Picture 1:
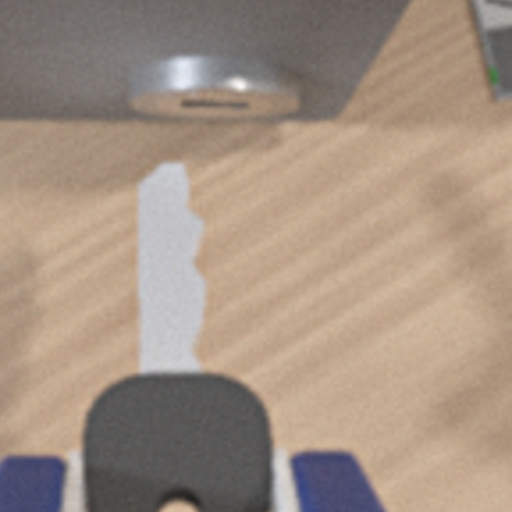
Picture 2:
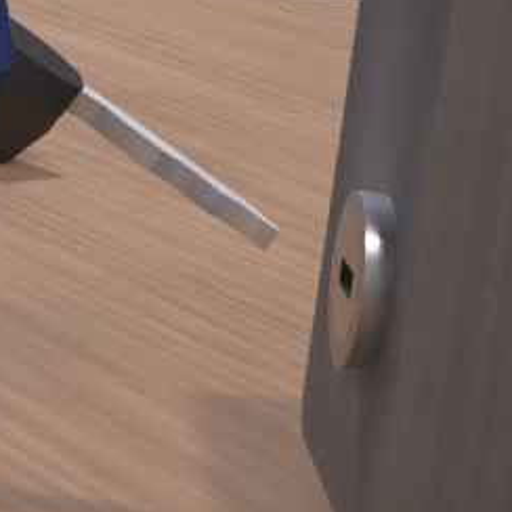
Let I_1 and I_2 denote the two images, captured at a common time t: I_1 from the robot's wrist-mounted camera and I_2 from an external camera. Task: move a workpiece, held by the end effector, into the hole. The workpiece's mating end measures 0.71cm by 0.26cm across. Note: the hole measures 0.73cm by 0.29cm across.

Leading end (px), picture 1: x=172, y=170
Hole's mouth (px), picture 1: x=214, y=104
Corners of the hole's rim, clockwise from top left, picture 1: x=181, y=101, x=248, y=102, x=247, y=107, x=180, y=106
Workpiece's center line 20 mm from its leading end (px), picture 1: x=175, y=326
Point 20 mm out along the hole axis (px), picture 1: x=212, y=284
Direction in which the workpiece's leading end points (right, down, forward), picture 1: [-0.03, -0.91, 0.41]
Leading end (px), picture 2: x=270, y=238
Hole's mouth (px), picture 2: x=346, y=278
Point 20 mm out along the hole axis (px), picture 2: x=157, y=260
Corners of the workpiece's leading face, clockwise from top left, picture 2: x=276, y=226, x=279, y=231, x=264, y=251, x=261, y=245
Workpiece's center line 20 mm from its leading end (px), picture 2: x=120, y=130
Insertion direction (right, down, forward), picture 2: [0.97, 0.12, 0.19]
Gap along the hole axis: 7.9 mm
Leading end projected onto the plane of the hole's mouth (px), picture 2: x=342, y=245
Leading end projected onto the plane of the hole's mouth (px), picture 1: x=173, y=99

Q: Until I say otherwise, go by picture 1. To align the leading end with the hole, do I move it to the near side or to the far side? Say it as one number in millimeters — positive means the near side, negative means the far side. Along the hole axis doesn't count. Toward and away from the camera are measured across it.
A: -2.4

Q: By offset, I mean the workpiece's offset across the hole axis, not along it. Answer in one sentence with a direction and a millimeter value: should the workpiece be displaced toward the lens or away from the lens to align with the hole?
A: It should be displaced 2.4 mm away from the lens.

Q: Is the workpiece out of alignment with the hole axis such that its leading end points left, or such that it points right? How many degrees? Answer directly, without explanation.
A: Left, 2 degrees

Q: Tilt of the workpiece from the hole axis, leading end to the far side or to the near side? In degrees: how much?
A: Far side, 30 degrees

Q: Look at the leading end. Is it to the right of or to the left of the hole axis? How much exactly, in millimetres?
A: Left, 4.5 mm

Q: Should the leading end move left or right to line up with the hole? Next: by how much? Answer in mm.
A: Right, 4.5 mm
